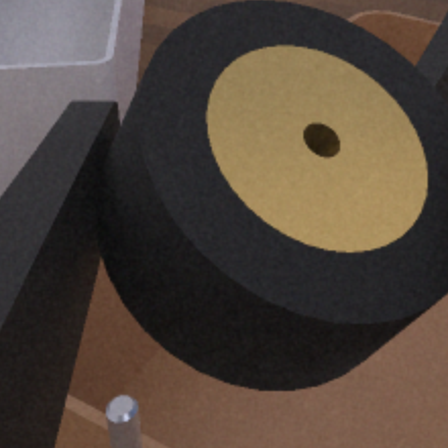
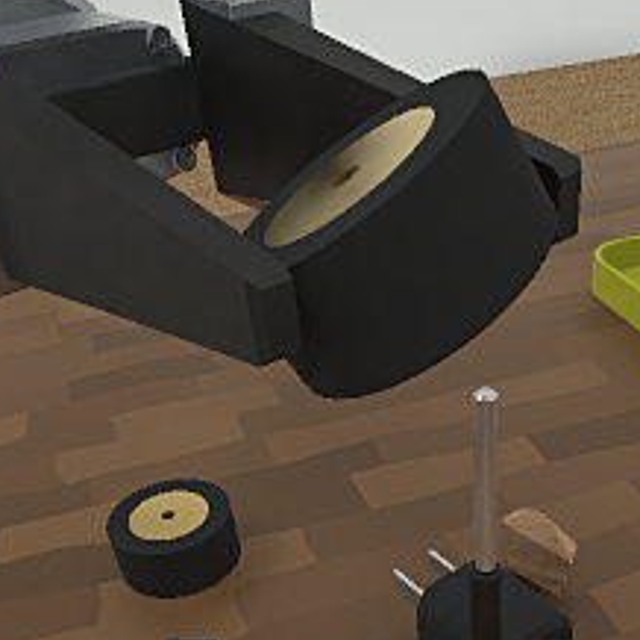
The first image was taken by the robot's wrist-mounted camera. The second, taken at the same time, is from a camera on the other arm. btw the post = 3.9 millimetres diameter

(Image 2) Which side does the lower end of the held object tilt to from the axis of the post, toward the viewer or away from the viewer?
away

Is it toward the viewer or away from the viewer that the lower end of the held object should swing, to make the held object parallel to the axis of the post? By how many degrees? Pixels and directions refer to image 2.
toward, 2 degrees

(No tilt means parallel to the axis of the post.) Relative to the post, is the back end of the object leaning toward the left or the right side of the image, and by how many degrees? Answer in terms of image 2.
Toward the left side, 29 degrees

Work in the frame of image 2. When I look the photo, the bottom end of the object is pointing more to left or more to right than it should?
right

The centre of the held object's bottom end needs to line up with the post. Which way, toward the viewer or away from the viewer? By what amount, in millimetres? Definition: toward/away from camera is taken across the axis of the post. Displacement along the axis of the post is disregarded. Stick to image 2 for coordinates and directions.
away, 15.8 mm

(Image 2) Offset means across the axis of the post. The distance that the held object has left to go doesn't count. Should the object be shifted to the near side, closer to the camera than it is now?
No

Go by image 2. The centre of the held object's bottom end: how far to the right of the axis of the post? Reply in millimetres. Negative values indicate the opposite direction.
-8.2

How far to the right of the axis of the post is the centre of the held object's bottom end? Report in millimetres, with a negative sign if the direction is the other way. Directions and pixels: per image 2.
-8.2
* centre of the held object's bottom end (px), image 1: [257, 224]
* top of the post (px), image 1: [121, 405]
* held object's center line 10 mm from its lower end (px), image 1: [291, 180]
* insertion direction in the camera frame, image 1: [-0.02, 0.89, 0.46]
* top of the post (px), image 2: [485, 392]
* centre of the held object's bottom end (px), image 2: [426, 299]
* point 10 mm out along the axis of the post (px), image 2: [485, 334]
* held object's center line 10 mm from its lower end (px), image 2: [383, 234]
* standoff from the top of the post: 23.0 mm
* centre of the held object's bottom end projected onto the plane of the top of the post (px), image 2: [433, 448]
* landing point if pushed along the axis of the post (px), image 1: [259, 362]

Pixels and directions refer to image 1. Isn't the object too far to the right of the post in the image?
Yes

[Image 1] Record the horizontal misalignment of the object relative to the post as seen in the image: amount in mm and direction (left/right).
17.5 mm right

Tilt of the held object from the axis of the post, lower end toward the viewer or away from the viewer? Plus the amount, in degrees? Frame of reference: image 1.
away, 23 degrees

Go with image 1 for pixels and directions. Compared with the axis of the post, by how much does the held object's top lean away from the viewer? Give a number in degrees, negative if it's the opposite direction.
-23
